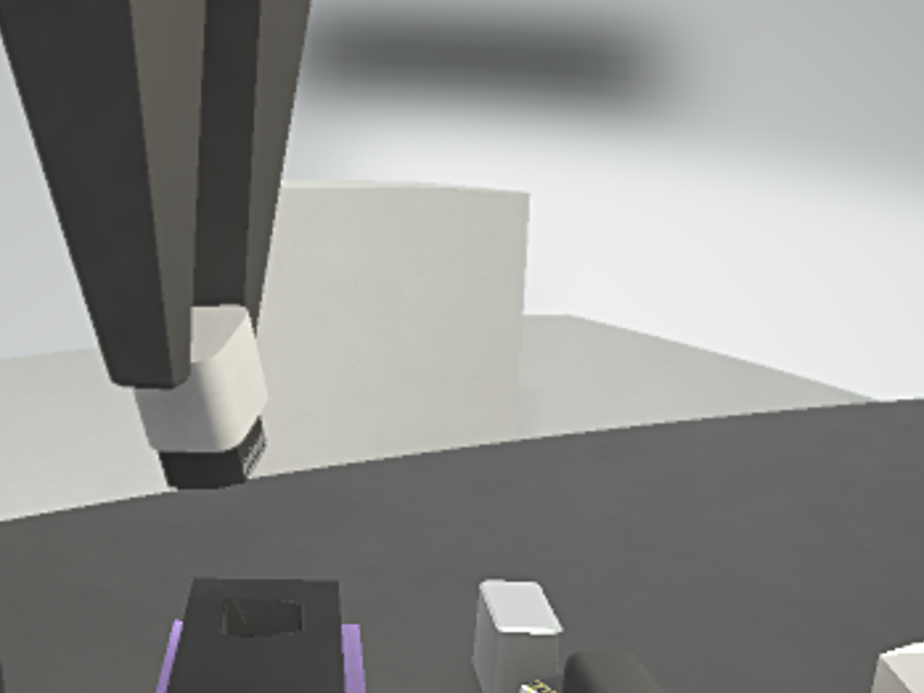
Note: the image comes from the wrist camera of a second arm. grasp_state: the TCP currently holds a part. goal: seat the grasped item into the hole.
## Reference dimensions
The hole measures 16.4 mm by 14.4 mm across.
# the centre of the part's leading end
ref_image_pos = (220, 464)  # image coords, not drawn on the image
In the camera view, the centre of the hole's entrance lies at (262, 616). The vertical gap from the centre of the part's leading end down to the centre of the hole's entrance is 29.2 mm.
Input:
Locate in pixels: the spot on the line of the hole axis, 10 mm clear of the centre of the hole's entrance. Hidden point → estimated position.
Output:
(262, 566)
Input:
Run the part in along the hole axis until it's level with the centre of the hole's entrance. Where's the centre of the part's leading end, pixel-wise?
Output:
(222, 615)
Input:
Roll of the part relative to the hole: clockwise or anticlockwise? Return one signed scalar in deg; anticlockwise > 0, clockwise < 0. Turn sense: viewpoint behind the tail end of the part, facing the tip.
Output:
-19
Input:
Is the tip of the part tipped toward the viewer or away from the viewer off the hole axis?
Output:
away
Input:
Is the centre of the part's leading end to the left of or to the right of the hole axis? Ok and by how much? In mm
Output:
left, 7.3 mm
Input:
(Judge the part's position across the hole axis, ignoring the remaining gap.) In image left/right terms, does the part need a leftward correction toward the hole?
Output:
No
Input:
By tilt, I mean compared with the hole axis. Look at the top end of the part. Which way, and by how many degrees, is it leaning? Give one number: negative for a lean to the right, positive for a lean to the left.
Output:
+12°
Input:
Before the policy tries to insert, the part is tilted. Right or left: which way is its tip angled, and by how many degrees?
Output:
Right, 12 degrees
